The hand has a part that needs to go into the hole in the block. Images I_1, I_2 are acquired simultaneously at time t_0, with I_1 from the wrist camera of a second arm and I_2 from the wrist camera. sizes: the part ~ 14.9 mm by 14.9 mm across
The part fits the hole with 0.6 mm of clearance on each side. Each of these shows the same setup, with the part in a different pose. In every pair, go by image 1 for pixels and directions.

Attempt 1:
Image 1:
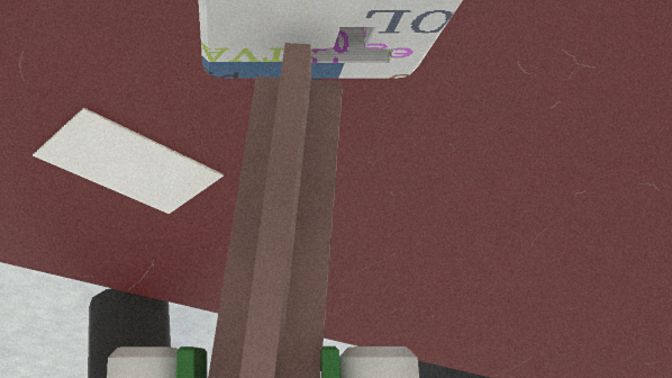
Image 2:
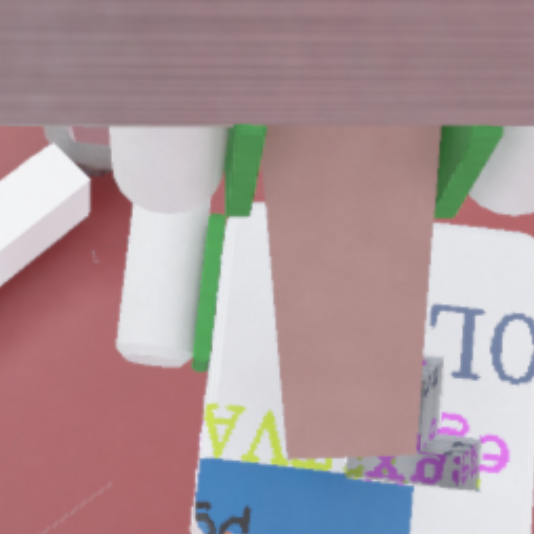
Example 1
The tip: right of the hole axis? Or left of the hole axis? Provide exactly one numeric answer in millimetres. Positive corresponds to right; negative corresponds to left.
-9
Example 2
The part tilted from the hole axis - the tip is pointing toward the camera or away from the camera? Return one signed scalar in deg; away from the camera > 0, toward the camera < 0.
18
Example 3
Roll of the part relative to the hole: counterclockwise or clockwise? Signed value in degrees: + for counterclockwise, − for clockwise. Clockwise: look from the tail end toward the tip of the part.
7
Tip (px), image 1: (298, 71)

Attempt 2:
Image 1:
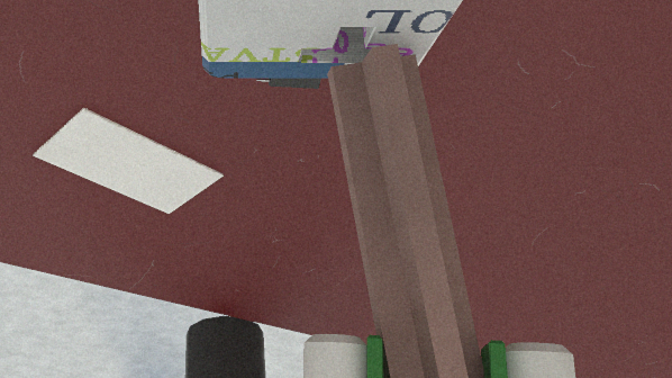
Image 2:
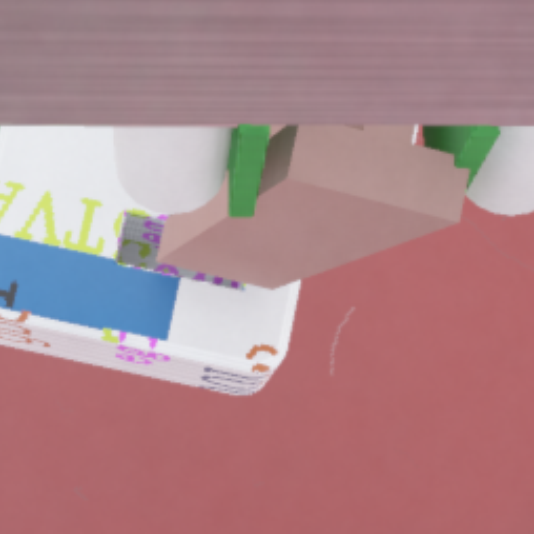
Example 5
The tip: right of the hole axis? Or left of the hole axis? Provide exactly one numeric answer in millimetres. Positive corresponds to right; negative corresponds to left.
4
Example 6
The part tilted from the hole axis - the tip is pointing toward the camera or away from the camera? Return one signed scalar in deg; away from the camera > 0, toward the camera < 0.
-8
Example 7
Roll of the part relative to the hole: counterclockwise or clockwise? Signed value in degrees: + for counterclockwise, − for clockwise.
0
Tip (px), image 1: (375, 57)

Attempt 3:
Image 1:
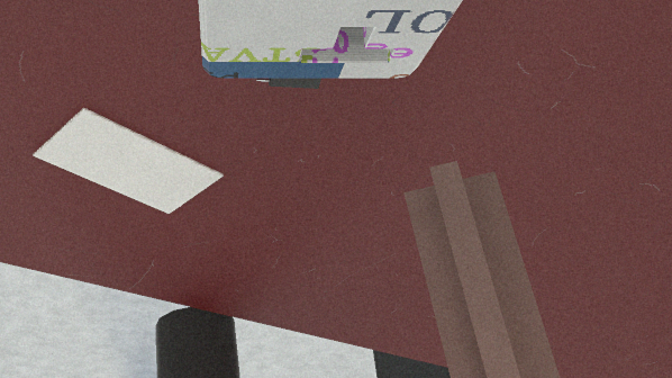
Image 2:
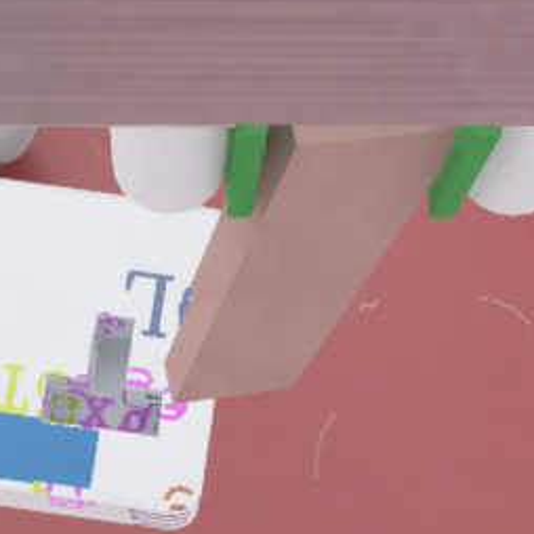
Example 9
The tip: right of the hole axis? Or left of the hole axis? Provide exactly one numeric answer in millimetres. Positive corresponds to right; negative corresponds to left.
14
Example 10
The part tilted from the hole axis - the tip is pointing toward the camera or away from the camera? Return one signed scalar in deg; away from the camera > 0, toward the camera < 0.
6
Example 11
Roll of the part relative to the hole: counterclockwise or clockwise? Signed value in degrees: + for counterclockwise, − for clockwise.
19
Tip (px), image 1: (447, 178)

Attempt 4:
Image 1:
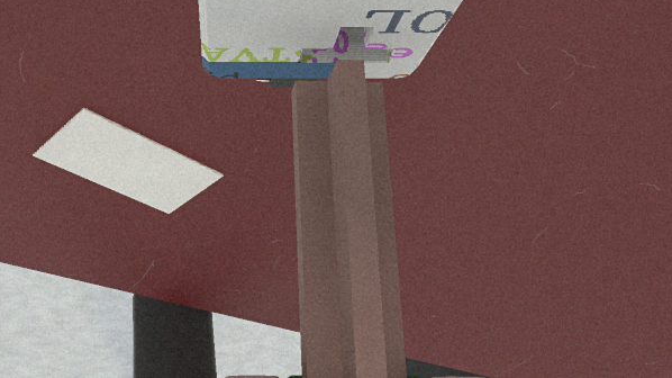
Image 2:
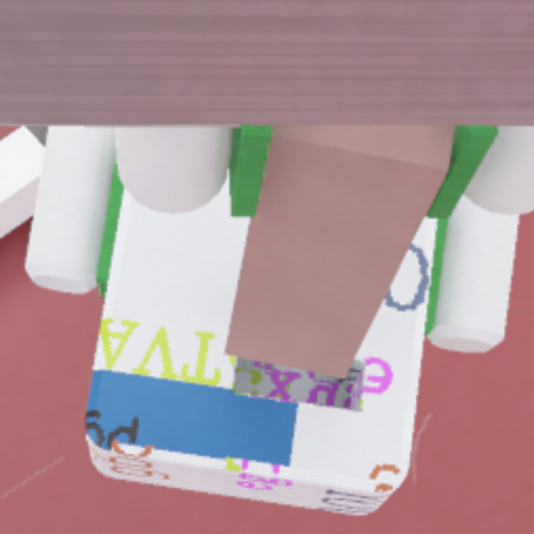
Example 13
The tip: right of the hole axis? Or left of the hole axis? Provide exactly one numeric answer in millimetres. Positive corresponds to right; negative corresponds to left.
-2
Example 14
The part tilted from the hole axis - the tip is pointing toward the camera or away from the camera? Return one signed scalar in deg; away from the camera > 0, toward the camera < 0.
1
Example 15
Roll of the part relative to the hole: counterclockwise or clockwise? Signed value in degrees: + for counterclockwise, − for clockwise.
-3
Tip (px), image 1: (341, 76)

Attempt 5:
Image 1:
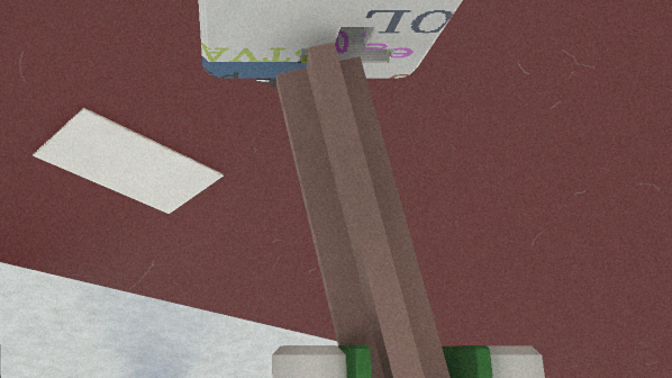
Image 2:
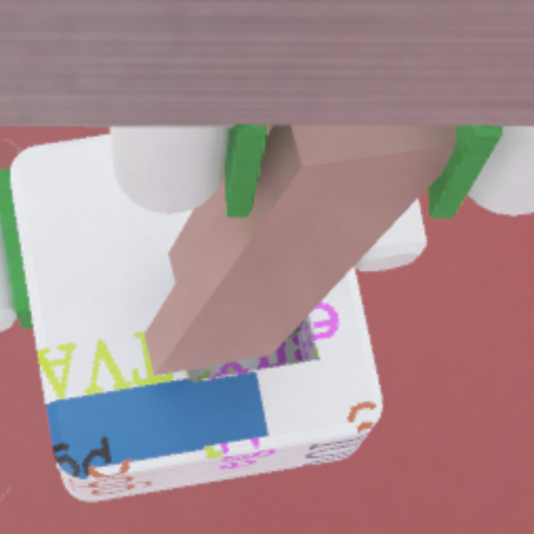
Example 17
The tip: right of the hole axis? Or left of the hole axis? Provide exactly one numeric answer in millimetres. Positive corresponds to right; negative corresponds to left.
-5
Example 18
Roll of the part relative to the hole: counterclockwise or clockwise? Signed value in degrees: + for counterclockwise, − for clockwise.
4
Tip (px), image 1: (318, 60)

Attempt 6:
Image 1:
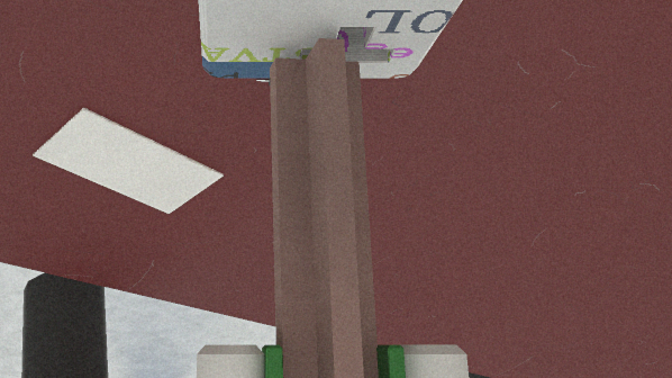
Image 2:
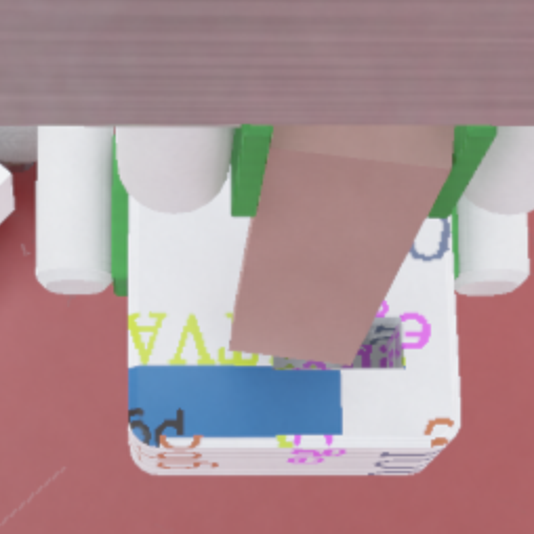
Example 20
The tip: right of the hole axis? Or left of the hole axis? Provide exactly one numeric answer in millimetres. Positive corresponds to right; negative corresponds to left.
-5
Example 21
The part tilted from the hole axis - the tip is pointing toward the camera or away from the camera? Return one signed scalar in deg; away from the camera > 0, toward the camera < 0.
0
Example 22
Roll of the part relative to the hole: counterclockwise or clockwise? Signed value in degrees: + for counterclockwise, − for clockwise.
-7
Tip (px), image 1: (320, 55)
